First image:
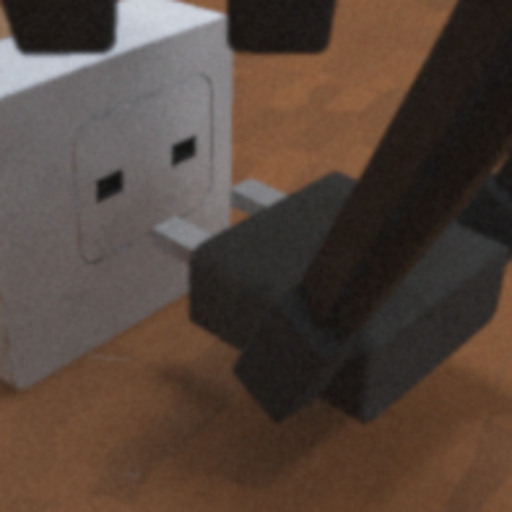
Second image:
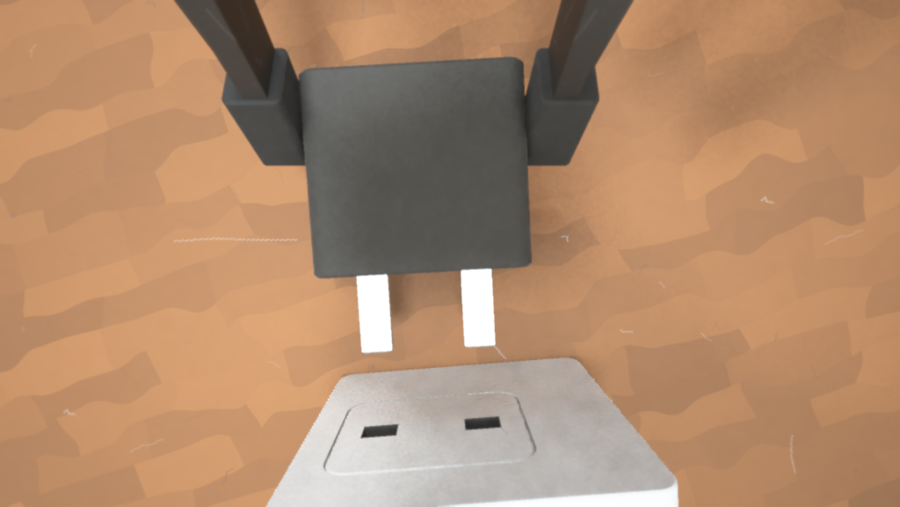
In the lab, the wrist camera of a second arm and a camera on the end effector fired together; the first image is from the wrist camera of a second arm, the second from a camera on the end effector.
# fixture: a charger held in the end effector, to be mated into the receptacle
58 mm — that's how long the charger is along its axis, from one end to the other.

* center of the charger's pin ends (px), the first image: (202, 209)
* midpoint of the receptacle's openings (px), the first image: (147, 167)
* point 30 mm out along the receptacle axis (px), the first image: (257, 215)
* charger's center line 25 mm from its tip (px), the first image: (297, 258)
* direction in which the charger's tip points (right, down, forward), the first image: [-0.73, -0.38, 0.57]
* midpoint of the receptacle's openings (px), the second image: (431, 427)
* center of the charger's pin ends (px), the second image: (428, 347)
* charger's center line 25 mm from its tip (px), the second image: (421, 232)
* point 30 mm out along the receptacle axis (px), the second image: (418, 288)
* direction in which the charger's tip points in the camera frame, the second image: [0.06, 1.00, 0.08]
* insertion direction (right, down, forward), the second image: [0.08, 0.99, 0.11]
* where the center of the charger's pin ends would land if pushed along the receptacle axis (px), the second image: (435, 419)
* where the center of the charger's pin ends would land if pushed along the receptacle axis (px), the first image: (145, 184)

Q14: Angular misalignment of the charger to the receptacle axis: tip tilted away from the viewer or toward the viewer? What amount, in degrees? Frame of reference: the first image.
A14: 0 degrees

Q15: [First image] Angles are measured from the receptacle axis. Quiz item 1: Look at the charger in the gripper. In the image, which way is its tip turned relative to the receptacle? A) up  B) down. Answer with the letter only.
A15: A

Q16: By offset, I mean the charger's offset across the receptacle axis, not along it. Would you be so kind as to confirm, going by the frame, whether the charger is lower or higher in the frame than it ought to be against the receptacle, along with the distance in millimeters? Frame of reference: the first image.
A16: Lower, 3 mm

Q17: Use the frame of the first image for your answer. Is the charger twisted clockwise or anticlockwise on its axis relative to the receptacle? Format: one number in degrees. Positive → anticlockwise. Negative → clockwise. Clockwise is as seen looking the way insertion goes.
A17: 1

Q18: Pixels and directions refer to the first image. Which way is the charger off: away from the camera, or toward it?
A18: away

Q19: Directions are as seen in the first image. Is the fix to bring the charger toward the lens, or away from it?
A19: Toward the lens, 2 mm.

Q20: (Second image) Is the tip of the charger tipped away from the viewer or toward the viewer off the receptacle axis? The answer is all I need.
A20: toward

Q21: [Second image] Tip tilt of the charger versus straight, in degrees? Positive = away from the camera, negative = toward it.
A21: -2°
